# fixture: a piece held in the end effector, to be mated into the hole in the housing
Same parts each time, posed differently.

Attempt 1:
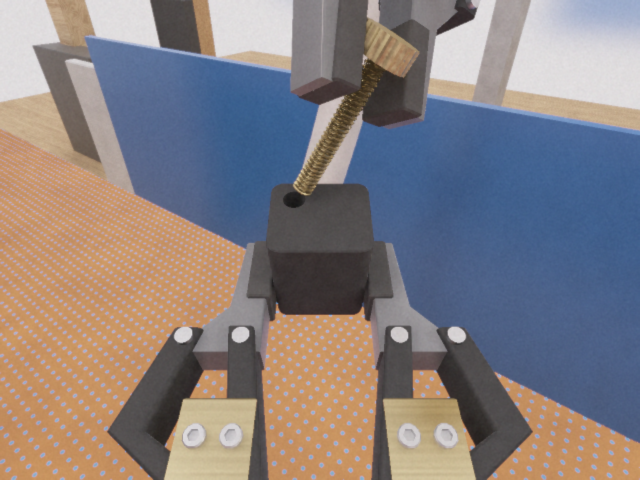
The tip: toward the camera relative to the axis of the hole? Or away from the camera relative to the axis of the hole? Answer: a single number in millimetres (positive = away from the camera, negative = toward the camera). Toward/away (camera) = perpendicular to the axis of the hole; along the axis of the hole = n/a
+2
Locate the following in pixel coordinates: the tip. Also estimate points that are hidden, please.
(302, 189)
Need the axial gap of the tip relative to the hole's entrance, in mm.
2 mm

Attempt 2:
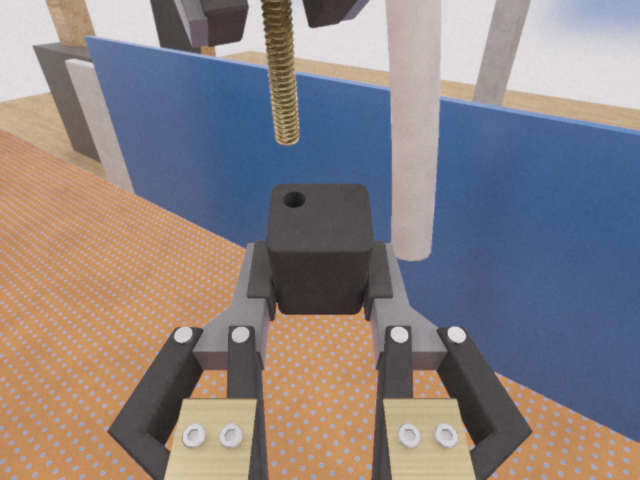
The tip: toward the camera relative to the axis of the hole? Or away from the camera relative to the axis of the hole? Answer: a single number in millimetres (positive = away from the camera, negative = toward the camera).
+2
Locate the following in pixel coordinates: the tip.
(287, 138)
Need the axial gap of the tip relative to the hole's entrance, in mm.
20 mm

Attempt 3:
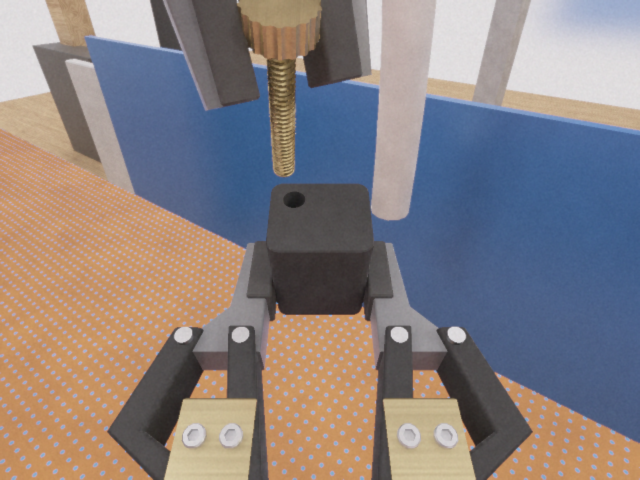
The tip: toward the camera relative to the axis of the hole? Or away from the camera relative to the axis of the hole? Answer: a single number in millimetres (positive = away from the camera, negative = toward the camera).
+4
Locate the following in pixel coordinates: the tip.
(283, 169)
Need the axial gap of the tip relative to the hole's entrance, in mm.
8 mm

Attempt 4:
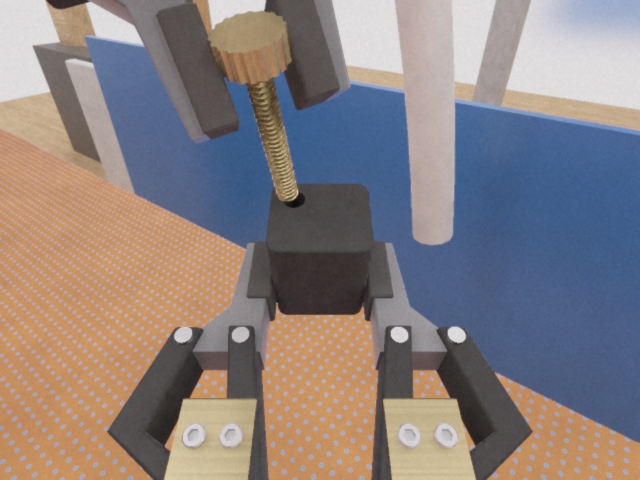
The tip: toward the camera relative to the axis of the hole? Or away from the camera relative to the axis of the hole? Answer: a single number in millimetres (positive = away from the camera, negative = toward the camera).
-1
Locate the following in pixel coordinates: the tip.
(287, 194)
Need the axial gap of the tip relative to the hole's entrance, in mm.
3 mm

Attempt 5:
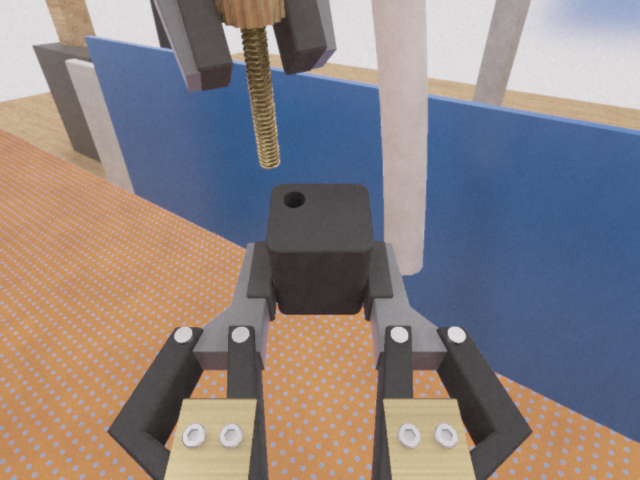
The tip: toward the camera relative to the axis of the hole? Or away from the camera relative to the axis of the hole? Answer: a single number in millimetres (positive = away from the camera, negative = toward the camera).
+10
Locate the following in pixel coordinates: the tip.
(269, 163)
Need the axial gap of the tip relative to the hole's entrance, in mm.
5 mm

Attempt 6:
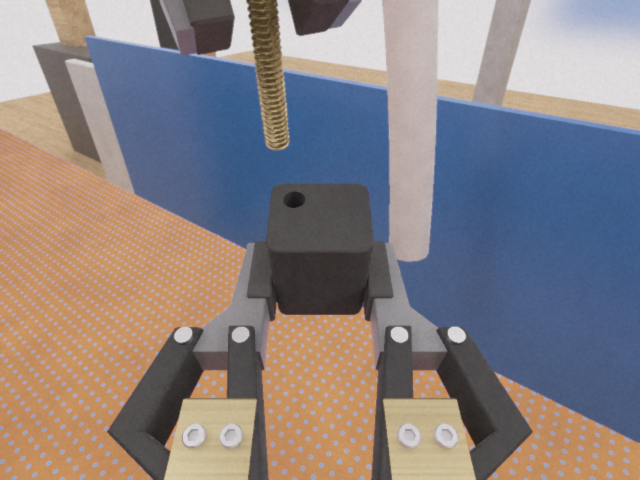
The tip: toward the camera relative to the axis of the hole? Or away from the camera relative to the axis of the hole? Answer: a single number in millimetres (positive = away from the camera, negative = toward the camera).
+2
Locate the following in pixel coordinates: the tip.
(277, 143)
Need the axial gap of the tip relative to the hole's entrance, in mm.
18 mm
